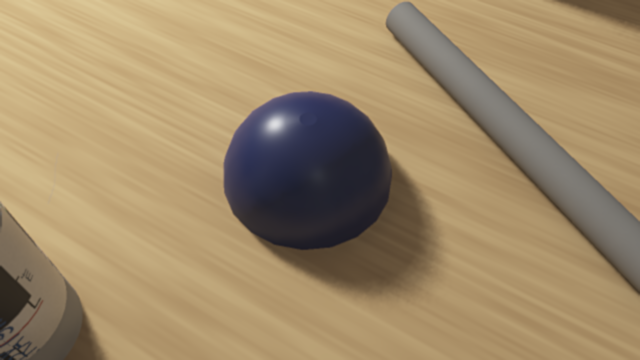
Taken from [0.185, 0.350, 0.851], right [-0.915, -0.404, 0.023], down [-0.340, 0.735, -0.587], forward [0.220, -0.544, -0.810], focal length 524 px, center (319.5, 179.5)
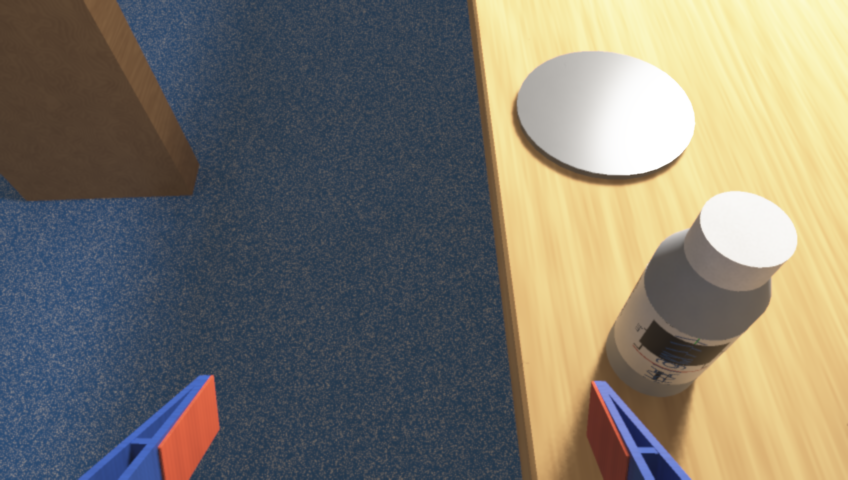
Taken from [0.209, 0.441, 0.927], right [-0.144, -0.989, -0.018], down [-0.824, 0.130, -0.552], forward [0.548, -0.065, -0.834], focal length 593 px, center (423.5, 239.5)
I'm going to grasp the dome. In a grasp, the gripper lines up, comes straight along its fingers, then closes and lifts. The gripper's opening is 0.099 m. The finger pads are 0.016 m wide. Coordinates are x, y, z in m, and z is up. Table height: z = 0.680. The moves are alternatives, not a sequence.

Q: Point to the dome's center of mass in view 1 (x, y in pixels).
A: [307, 156]

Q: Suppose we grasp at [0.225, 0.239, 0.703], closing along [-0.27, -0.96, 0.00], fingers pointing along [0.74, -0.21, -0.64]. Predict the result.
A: It slips out of the fingers as they lift.

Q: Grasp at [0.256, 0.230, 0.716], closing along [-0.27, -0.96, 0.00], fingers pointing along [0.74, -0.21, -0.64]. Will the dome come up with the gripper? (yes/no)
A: no
